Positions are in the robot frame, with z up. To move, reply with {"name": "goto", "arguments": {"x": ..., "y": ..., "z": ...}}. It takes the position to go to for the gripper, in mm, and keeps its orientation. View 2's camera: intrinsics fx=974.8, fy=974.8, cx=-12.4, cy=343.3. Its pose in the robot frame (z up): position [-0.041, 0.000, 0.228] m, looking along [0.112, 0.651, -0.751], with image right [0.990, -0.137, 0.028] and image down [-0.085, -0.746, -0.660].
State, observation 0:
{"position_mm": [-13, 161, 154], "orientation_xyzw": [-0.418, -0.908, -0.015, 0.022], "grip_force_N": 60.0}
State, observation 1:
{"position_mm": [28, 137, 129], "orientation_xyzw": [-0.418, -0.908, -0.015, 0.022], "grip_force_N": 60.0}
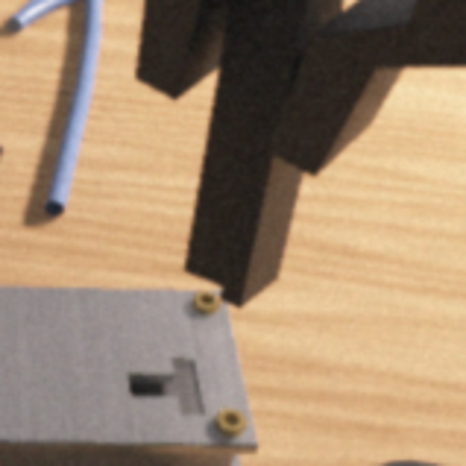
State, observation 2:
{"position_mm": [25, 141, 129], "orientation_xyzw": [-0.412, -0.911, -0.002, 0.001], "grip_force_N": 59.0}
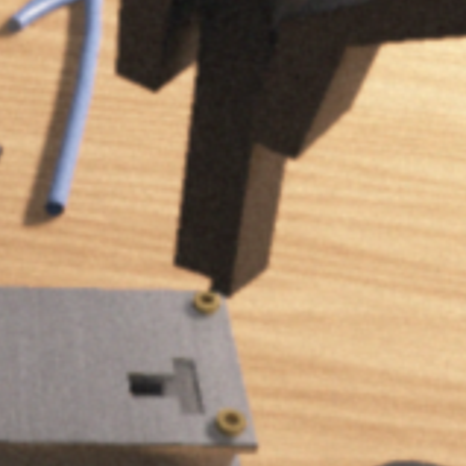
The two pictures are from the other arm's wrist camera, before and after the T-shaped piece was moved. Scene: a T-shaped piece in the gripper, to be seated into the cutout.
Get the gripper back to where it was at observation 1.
{"name": "goto", "arguments": {"x": 28, "y": 137, "z": 129}}
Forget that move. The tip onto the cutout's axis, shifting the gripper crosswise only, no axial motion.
{"name": "goto", "arguments": {"x": 21, "y": 141, "z": 129}}
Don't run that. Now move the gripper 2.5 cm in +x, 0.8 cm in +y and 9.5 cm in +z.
{"name": "goto", "arguments": {"x": 50, "y": 149, "z": 224}}
